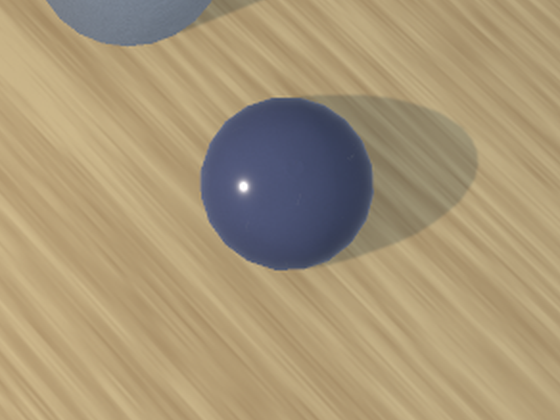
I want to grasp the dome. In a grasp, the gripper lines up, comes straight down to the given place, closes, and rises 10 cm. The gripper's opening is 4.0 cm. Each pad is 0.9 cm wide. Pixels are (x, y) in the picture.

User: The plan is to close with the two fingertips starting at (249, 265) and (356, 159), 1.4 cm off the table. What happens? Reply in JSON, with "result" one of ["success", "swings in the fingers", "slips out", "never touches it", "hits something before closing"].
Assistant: {"result": "hits something before closing"}
